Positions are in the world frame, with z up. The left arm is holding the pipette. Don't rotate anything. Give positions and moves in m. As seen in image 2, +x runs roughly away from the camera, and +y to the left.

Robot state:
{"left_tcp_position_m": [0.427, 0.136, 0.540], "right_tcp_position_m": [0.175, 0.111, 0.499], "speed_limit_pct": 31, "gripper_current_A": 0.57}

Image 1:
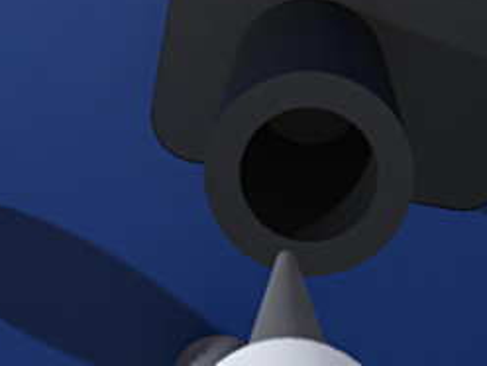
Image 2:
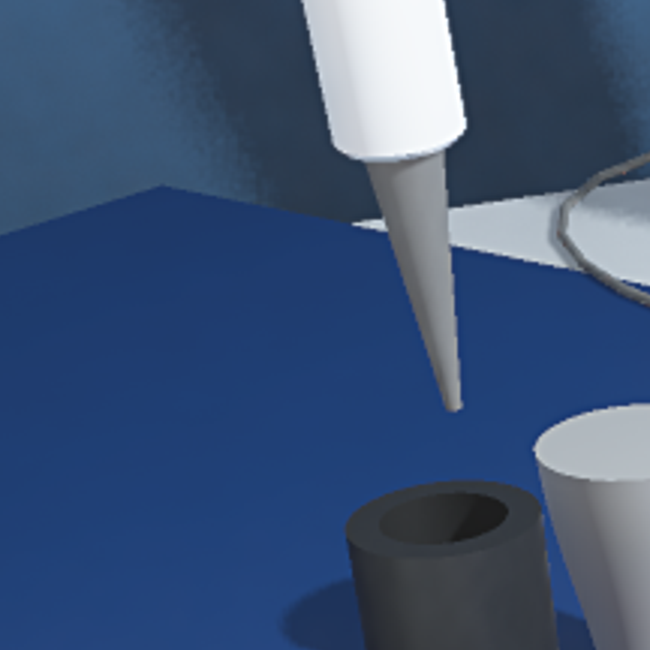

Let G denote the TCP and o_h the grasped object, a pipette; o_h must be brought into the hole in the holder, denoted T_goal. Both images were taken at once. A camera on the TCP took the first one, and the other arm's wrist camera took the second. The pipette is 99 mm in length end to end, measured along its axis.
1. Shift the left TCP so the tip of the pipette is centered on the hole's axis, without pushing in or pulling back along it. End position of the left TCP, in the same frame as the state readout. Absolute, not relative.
[0.423, 0.139, 0.540]
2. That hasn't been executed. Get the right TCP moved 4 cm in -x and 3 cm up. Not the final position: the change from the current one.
[-0.040, 0.000, 0.030]
